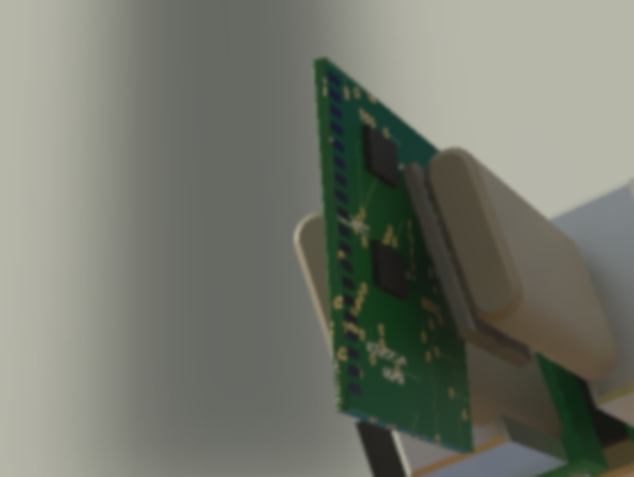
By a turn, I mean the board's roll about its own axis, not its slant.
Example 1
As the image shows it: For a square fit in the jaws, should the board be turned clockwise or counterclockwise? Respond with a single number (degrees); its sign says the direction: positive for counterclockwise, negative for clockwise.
15
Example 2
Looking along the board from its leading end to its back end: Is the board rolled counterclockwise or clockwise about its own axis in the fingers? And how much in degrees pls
Clockwise, 15°
